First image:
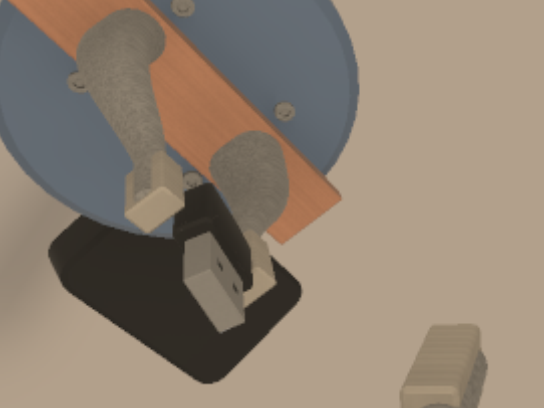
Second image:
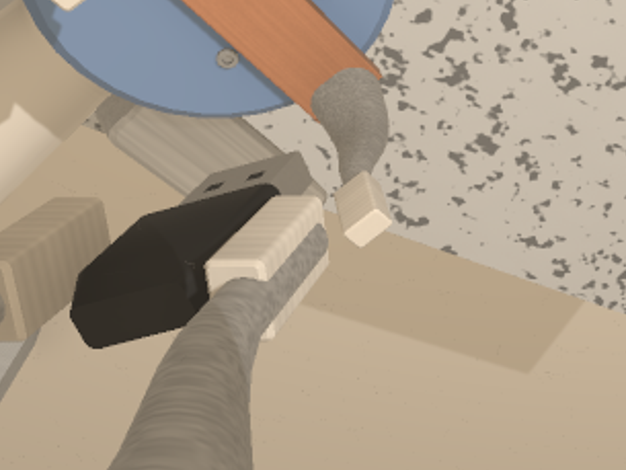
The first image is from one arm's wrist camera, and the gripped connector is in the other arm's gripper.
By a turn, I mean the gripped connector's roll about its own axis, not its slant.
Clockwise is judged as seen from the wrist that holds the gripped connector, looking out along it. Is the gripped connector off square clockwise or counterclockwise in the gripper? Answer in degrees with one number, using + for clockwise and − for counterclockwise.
-15
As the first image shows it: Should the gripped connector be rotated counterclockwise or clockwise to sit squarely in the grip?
counterclockwise
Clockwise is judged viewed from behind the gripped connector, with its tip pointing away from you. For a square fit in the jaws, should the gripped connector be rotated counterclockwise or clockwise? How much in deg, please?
clockwise, 15°
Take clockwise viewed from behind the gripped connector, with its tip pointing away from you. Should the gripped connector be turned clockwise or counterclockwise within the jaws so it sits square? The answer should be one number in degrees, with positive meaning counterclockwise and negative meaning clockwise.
-15
